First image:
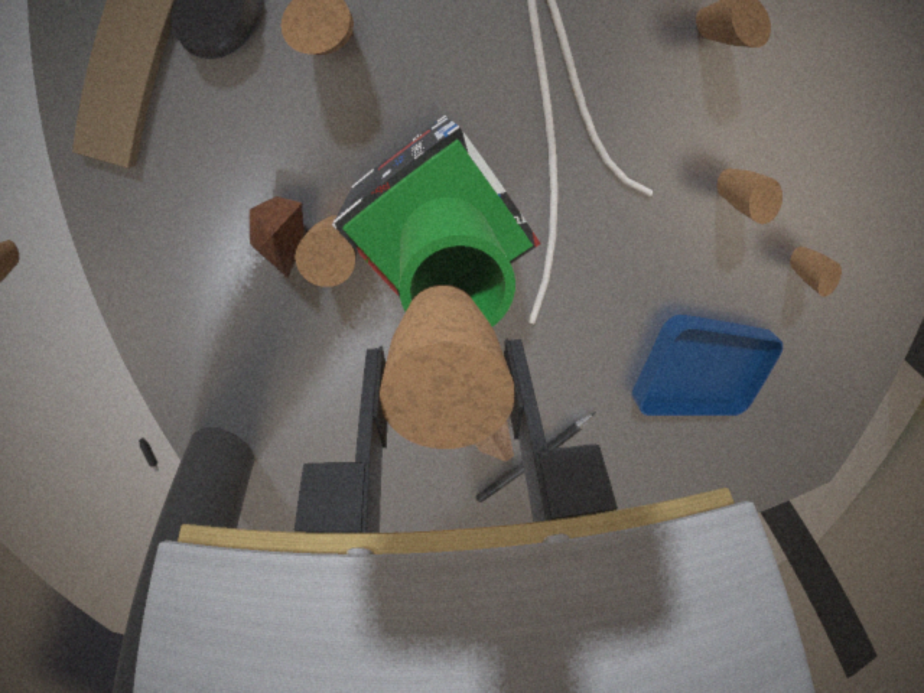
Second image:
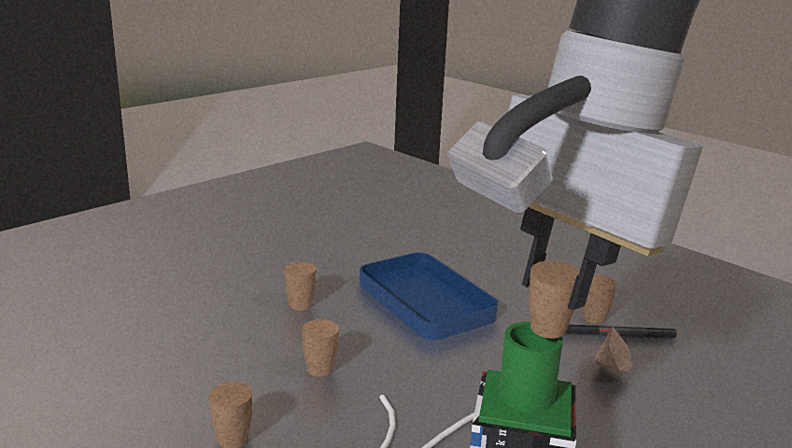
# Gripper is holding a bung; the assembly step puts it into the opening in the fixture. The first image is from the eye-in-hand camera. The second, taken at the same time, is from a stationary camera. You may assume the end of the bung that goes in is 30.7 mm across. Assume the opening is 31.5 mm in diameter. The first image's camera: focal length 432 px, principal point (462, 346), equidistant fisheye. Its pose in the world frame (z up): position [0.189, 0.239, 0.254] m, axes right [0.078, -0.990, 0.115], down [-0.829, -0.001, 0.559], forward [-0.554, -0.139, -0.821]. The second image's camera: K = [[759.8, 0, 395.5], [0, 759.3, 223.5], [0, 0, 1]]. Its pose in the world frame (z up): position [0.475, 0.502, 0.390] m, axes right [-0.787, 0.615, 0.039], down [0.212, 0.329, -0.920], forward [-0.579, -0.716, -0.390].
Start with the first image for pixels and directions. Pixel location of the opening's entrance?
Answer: (458, 290)
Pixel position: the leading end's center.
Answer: (442, 318)
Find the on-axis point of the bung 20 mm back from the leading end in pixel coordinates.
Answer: (444, 351)
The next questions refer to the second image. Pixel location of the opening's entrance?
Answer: (533, 336)
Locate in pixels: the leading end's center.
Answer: (548, 328)
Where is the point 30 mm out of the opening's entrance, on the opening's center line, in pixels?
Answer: (538, 296)
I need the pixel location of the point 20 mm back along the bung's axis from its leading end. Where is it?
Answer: (551, 302)
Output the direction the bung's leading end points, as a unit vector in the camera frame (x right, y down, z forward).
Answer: [-0.03, 0.89, 0.45]
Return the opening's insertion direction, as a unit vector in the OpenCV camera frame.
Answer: [-0.04, 0.92, 0.39]
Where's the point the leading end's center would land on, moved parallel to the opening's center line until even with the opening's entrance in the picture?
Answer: (546, 336)
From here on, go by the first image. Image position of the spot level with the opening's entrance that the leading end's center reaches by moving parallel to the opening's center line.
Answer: (440, 308)
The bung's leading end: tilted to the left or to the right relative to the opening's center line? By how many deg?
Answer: 2 degrees right
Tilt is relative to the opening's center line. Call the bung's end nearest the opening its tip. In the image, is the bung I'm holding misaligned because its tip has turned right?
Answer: Yes
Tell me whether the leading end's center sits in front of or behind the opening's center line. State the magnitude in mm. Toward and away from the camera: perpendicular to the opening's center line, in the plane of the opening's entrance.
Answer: 5.6 mm behind
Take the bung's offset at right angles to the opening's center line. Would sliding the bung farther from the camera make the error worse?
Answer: Yes
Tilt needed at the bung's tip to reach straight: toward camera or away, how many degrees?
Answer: Toward, 3°
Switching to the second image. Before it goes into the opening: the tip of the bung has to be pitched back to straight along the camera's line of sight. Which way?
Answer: Toward the lens
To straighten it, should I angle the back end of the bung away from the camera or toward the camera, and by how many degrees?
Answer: Away from the camera, 4 degrees
